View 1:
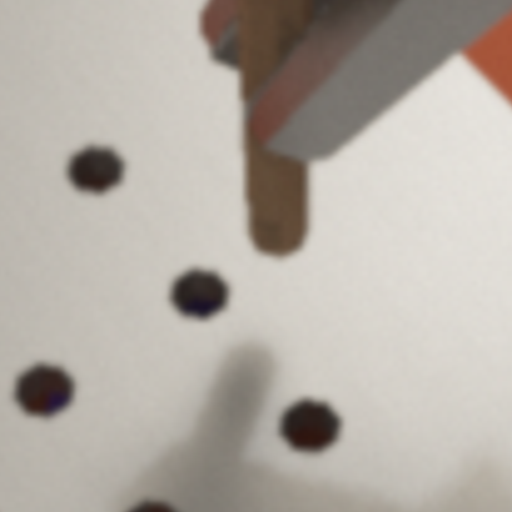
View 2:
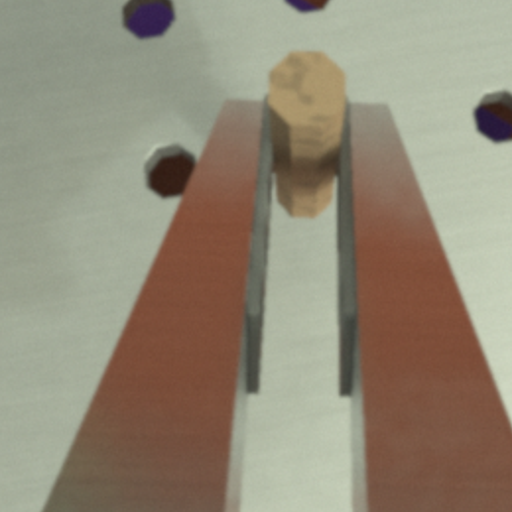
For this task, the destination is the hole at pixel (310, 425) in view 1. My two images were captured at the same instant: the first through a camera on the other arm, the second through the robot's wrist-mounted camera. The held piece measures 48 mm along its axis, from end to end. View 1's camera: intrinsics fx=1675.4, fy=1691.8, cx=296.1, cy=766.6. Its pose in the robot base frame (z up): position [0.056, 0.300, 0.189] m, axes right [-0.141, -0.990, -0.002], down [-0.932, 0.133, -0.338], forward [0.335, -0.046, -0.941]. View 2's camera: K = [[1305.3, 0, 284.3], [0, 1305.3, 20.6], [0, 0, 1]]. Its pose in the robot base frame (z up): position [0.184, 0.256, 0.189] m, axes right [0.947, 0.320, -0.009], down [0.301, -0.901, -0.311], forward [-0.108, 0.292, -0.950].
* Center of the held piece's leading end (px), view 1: [278, 232]
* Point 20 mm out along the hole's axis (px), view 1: [311, 324]
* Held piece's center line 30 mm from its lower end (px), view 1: [274, 33]
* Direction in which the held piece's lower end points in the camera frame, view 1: [0.00, 0.34, 0.94]
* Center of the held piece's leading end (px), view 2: [304, 190]
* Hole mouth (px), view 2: [170, 171]
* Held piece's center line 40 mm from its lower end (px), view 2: [306, 110]
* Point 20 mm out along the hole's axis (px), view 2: [154, 136]
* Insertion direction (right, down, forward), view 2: [0.01, 0.31, 0.95]
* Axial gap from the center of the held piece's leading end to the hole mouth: 11.4 mm
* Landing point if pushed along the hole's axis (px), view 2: [303, 207]
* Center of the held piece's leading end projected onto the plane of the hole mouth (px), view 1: [279, 294]
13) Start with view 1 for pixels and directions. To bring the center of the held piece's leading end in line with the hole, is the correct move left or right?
Right
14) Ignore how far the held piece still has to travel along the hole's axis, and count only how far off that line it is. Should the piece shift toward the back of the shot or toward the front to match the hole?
Toward the front
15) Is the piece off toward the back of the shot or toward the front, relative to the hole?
Toward the back
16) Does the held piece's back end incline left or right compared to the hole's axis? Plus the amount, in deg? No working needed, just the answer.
0°
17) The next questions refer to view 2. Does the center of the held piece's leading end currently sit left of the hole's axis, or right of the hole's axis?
Right
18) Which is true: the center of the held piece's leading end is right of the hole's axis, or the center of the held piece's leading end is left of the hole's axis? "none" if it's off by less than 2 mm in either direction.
Right
